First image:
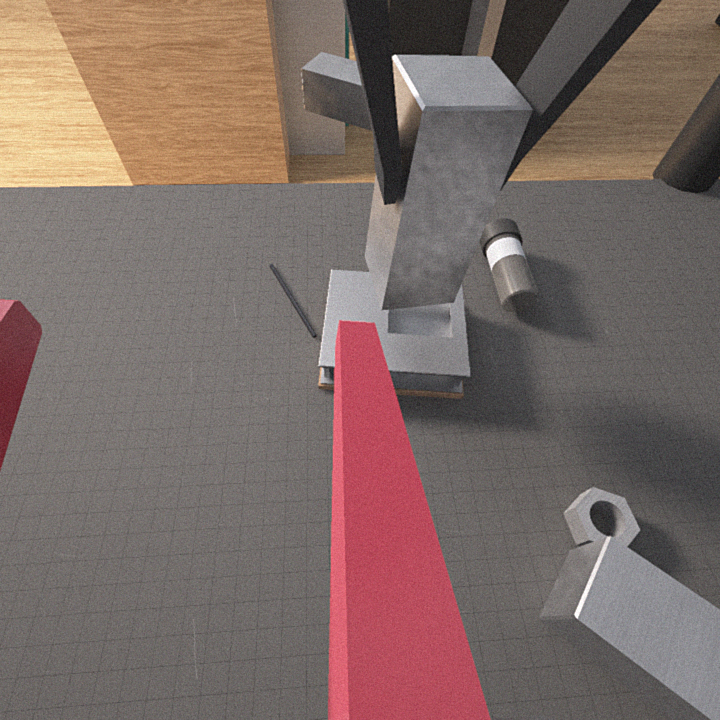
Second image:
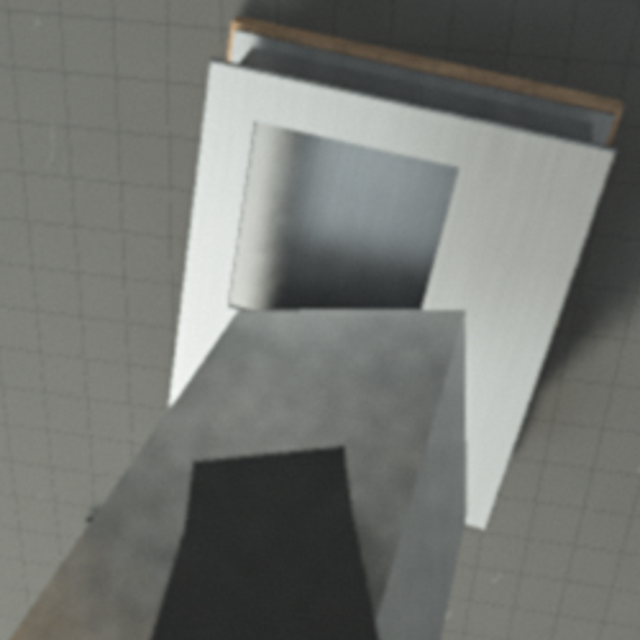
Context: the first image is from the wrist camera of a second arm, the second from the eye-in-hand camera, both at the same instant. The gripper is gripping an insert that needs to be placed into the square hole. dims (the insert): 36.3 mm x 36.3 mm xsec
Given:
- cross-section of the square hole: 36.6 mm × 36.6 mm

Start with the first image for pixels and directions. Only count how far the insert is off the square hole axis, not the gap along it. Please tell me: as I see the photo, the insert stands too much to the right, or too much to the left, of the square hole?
Too much to the left

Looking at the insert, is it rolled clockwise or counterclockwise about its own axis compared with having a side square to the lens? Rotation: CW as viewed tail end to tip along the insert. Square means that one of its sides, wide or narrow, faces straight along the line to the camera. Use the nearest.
counterclockwise

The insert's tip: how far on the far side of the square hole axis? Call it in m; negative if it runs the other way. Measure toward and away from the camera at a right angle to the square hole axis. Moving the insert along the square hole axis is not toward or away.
-0.0135

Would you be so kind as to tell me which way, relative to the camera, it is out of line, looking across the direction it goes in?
Toward the camera

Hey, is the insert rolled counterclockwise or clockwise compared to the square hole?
counterclockwise

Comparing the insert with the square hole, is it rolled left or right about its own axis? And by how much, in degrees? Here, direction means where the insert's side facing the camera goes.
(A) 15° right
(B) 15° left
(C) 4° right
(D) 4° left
A

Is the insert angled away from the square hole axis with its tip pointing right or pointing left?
left

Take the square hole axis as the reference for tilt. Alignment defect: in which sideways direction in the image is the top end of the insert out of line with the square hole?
Right

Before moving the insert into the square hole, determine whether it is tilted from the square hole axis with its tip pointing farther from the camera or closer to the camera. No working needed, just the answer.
closer

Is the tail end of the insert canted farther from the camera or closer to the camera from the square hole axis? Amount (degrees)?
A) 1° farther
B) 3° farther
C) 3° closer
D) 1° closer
B
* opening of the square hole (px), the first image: [419, 309]
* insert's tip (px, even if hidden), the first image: [407, 280]
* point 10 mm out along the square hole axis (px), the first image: [422, 298]
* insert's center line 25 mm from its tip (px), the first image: [417, 241]
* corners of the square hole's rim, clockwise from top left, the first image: [389, 284], [449, 288], [452, 337], [387, 333]
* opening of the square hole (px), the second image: [336, 241]
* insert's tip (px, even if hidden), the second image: [355, 412]
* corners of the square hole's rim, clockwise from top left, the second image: [254, 120], [459, 167], [411, 352], [227, 307]
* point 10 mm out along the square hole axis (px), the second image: [327, 264]
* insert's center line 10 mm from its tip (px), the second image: [344, 440]
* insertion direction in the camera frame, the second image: [0.22, -0.60, 0.77]
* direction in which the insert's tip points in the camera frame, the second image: [0.25, -0.54, 0.80]
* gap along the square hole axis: 0.0369 m
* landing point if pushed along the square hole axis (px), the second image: [385, 312]
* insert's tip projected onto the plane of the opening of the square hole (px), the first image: [399, 324]

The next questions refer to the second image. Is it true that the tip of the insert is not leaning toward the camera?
Yes
